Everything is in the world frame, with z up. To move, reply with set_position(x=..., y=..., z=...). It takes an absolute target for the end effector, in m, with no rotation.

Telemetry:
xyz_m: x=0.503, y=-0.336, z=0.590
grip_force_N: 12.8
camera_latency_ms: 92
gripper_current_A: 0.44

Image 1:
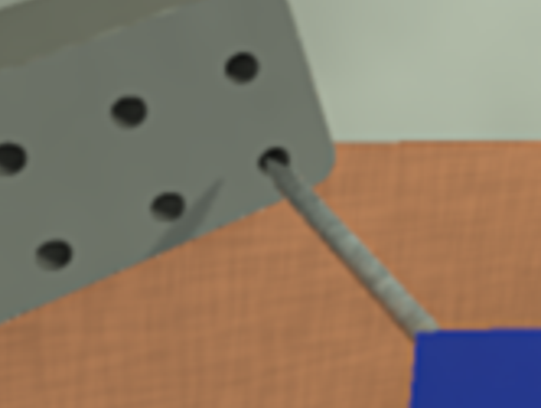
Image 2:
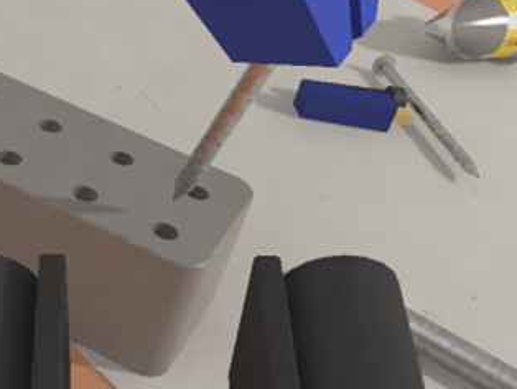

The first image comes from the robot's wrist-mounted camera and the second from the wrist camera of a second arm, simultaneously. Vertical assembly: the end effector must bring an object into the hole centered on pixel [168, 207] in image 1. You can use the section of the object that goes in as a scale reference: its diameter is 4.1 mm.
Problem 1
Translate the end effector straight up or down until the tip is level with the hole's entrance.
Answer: set_position(x=0.503, y=-0.336, z=0.585)
